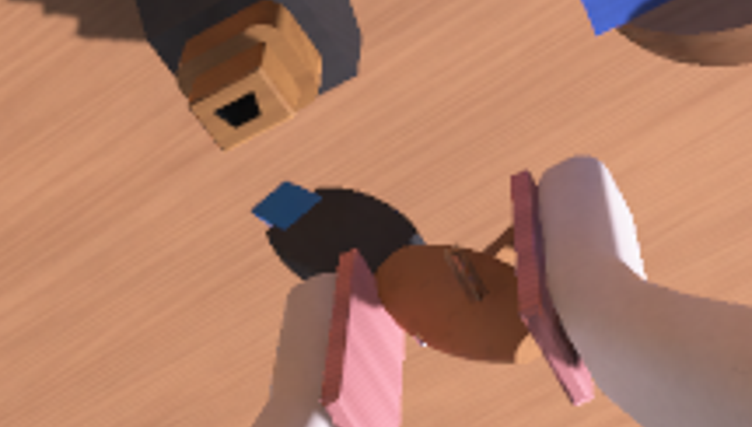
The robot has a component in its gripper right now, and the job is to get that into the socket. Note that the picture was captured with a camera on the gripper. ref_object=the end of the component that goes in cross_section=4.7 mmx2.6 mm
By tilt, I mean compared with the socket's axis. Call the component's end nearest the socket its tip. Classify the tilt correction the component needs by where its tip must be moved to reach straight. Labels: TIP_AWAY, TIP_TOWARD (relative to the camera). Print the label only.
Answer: TIP_TOWARD
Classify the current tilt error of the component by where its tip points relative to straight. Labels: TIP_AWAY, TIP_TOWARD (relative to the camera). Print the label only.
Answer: TIP_AWAY
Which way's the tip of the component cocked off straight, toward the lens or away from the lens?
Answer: Away
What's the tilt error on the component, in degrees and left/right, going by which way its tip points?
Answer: 31° left
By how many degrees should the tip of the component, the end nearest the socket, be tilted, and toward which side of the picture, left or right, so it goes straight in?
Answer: 31° to the right
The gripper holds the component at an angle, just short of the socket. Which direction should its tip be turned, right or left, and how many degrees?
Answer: Right, 31 degrees
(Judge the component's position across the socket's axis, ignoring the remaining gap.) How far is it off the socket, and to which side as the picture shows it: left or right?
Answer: 5 mm to the right
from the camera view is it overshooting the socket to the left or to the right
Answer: to the right
